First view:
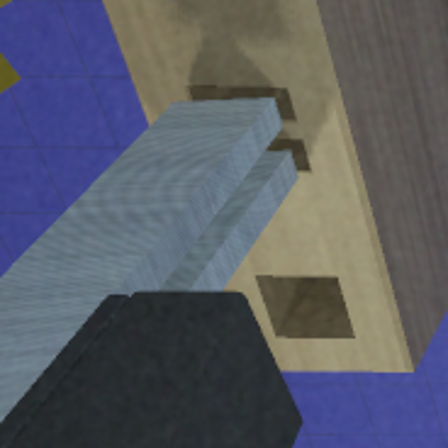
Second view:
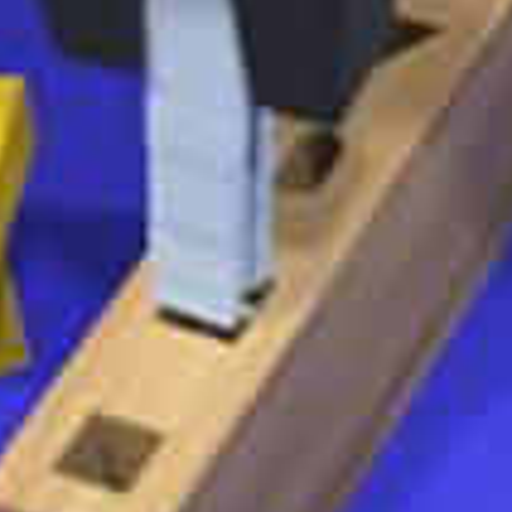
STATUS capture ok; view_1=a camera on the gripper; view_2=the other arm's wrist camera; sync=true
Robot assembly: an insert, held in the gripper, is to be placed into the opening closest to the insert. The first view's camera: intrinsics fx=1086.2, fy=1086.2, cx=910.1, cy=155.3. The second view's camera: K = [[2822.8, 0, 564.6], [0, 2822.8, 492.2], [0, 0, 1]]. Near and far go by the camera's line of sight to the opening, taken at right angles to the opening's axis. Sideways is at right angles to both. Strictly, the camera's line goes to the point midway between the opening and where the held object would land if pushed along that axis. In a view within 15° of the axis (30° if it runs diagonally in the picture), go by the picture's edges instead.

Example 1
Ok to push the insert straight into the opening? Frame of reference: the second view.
No. Swing the insert's back end 6 degrees to the left and 2 degrees further from the camera, pivoting on its tip. Then guide it straight in.
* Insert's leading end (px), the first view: [239, 138]
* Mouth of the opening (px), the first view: [249, 130]
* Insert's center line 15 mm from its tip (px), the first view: [181, 209]
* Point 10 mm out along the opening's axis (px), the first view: [203, 177]
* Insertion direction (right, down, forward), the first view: [-0.03, -0.52, 0.85]
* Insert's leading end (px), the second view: [210, 288]
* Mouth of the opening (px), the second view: [213, 300]
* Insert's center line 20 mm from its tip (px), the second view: [211, 170]
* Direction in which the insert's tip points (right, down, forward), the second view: [-0.10, 0.62, 0.77]
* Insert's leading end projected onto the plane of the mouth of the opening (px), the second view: [212, 300]
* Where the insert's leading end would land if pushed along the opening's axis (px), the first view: [247, 130]
